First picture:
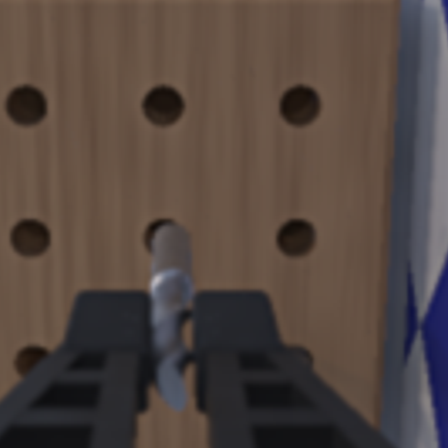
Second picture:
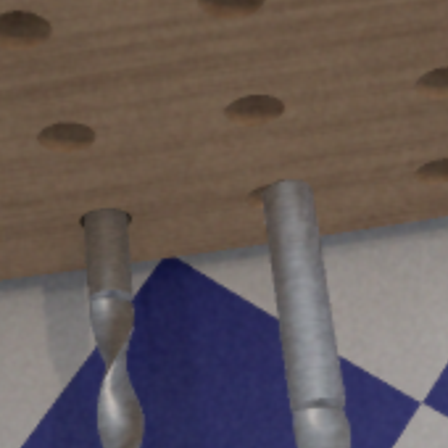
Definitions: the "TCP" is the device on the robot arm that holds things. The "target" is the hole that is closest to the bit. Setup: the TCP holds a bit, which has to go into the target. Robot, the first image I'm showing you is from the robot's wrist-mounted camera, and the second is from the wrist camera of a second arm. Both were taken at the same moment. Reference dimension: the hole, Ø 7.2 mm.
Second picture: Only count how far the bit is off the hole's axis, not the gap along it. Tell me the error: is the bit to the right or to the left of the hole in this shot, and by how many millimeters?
To the right, 3 millimeters

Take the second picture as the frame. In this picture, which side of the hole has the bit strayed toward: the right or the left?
It has strayed toward the right.

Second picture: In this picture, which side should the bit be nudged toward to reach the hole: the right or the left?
It should be nudged toward the left.

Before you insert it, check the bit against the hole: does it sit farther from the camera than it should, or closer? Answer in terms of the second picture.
Farther

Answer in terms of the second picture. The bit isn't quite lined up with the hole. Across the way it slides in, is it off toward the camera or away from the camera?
away
